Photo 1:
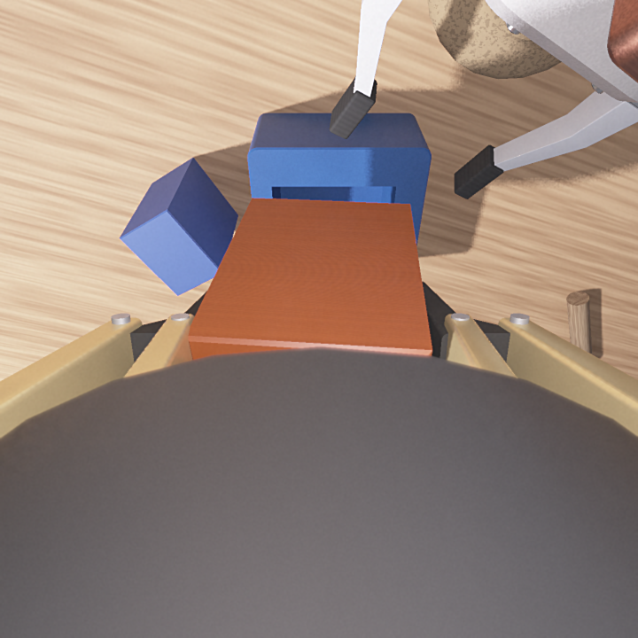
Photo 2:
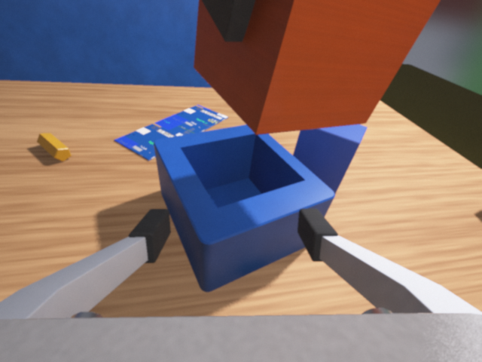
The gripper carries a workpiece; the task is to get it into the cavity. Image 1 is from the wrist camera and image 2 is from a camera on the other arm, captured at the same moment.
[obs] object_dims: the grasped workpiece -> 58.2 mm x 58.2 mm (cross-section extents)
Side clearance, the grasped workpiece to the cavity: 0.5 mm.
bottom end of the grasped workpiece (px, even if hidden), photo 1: (329, 267)
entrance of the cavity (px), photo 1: (332, 240)
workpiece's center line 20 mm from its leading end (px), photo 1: (325, 295)
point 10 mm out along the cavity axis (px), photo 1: (333, 250)
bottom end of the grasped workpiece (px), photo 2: (276, 96)
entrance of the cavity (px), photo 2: (240, 163)
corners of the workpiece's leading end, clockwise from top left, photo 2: (196, 70), (288, 74), (361, 124), (256, 135)
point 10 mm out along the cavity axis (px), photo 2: (241, 150)
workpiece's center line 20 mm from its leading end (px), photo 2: (291, 48)
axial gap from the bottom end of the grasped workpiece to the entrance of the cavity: 50.5 mm
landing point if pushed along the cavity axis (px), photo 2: (259, 180)
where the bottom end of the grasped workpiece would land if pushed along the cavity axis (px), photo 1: (327, 206)
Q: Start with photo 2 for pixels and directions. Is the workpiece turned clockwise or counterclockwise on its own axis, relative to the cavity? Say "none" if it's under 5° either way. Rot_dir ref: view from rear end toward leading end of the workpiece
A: none
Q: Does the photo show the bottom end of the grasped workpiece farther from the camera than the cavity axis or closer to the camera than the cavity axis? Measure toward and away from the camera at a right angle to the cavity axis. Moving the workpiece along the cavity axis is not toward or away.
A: closer
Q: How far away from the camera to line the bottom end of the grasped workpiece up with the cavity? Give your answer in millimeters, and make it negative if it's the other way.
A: +13.9
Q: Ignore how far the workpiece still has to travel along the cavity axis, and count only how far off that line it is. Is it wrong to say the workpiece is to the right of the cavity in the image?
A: No
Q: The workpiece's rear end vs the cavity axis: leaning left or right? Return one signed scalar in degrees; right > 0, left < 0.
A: +6
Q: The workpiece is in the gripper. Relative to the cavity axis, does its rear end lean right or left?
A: right
